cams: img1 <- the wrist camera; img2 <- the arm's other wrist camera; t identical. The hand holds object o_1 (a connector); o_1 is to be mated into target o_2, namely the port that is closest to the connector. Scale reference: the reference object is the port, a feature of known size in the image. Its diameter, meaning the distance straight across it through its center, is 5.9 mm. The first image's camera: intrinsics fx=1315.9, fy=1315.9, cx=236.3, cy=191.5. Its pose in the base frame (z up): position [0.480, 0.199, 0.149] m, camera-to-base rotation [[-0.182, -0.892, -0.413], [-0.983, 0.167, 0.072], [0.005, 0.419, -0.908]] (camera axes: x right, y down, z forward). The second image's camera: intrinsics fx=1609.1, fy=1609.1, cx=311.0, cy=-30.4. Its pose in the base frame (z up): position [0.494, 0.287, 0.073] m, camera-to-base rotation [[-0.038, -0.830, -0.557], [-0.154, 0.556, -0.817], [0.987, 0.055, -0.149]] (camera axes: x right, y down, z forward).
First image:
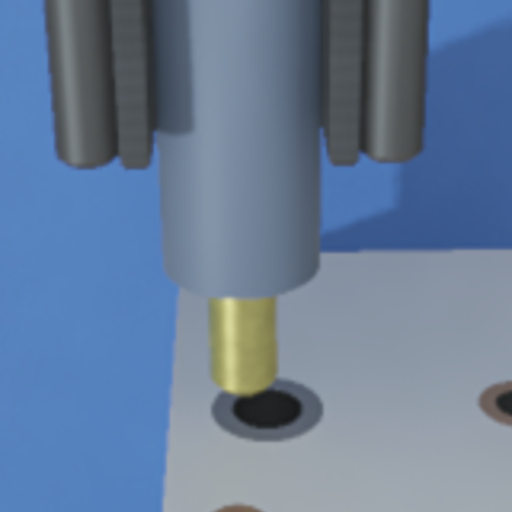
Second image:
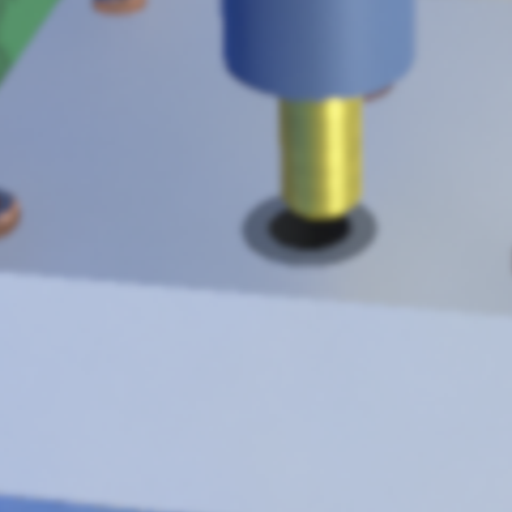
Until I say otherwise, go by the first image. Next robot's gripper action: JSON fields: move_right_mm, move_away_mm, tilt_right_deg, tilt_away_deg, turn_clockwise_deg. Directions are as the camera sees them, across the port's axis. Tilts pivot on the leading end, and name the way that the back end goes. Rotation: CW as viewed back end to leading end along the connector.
{"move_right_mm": 1.9, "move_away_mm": 1.2, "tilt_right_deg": 0, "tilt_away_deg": 0, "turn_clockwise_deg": 0}
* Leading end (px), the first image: (243, 382)
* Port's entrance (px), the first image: (267, 408)
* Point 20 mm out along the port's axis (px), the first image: (265, 189)
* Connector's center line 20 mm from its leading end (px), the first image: (239, 154)
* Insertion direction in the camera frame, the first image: [0.02, 0.91, 0.42]
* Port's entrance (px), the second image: (309, 227)
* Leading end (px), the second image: (321, 201)
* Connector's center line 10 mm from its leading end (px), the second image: (319, 68)
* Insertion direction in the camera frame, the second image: [0.01, 0.91, 0.41]
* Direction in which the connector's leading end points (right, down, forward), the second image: [0.02, 0.91, 0.41]
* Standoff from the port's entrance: 3.4 mm
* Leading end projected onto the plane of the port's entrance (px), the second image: (322, 244)
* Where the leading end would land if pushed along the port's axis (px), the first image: (244, 417)
